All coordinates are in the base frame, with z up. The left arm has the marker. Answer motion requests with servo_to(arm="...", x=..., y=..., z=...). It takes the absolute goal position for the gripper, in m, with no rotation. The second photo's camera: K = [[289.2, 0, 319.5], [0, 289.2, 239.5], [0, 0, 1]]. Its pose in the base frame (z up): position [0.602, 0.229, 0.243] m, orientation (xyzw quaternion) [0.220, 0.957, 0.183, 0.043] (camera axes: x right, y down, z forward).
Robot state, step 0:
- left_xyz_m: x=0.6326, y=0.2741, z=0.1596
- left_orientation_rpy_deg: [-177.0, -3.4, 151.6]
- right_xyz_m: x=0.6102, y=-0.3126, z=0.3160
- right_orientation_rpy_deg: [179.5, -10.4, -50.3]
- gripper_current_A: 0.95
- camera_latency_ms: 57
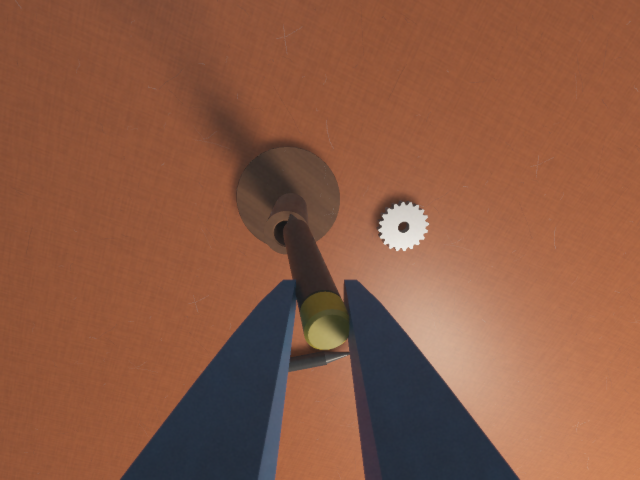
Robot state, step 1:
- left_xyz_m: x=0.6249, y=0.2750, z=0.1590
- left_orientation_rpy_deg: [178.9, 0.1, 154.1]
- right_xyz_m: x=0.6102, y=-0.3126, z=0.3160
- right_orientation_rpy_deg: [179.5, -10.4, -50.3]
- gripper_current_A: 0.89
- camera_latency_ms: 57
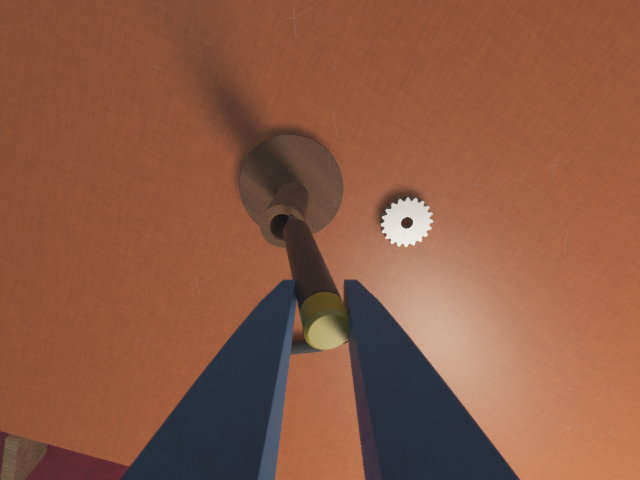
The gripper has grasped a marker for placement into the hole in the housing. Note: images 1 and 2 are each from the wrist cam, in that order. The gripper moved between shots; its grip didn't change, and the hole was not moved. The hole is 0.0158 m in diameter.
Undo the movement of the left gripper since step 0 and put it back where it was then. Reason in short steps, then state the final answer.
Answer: Now at x=0.6249, y=0.2750, z=0.1590
Move by x=0.0077, y=-0.0009, z=0.0006
x: 0.6249 + 0.0077 = 0.6326
y: 0.2750 - 0.0009 = 0.2741
z: 0.1590 + 0.0006 = 0.1596
Answer: servo_to(arm="left", x=0.6326, y=0.2741, z=0.1596)

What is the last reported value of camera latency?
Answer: 57 ms

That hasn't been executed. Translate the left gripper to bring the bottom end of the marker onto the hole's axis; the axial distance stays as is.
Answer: servo_to(arm="left", x=0.6329, y=0.2795, z=0.1590)
